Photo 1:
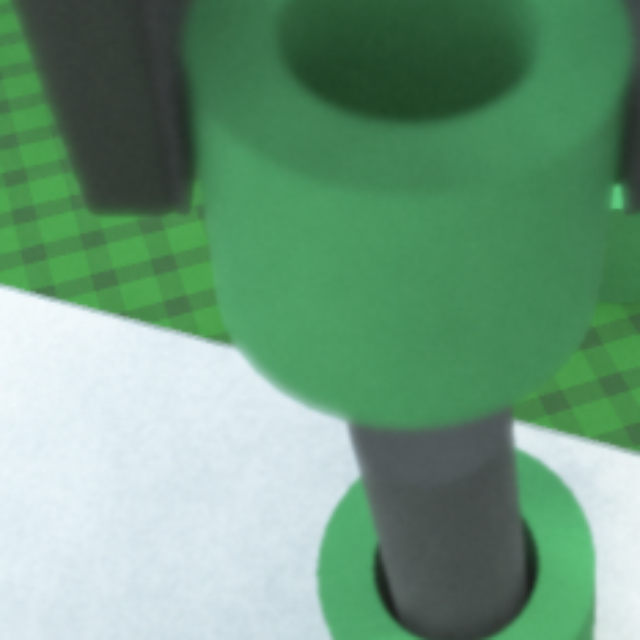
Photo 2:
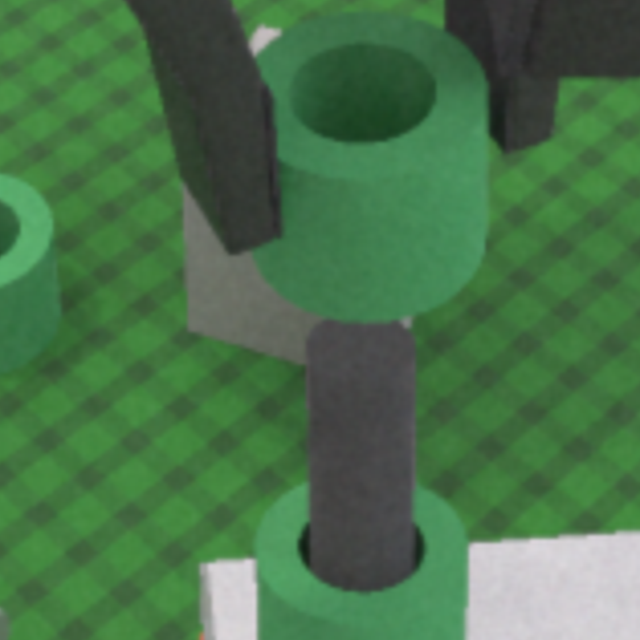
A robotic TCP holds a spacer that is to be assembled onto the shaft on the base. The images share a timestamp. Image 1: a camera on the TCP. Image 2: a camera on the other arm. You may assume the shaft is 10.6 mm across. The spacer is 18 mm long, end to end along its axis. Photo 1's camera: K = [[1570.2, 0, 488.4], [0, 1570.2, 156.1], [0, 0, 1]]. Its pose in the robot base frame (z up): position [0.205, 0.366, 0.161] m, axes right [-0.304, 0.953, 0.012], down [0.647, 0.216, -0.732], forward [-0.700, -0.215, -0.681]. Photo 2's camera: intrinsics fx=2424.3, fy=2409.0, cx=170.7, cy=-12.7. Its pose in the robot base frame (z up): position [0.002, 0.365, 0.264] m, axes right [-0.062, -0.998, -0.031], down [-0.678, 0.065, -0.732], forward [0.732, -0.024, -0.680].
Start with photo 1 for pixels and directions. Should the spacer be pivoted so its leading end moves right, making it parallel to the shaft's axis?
Yes
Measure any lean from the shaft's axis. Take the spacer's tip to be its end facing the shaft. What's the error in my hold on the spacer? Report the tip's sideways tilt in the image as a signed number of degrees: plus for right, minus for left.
-6°
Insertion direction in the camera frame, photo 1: [0.05, 0.59, 0.81]
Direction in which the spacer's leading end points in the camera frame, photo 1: [-0.04, 0.69, 0.72]
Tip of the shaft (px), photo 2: (360, 346)
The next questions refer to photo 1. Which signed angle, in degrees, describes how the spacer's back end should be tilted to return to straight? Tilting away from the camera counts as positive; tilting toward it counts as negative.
-7°
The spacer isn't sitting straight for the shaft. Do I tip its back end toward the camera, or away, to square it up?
Toward
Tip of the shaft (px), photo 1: (428, 408)
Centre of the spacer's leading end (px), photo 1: (408, 271)
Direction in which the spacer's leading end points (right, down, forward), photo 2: [0.08, 0.76, 0.65]
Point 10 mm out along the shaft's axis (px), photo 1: (415, 330)
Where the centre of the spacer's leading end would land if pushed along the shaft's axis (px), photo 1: (428, 387)
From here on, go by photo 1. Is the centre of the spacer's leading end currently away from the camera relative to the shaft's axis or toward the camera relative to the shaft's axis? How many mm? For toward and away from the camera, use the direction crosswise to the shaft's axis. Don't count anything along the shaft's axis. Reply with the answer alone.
Away, 1 mm
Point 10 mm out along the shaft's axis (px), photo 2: (360, 263)
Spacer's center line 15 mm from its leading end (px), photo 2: (363, 119)
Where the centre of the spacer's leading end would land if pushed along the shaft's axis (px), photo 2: (367, 355)
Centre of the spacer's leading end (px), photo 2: (367, 236)
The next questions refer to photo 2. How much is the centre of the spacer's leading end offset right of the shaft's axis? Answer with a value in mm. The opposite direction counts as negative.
1
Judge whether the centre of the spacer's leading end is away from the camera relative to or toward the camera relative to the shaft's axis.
Toward
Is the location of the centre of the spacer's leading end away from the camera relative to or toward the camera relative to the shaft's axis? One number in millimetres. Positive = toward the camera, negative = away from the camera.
1
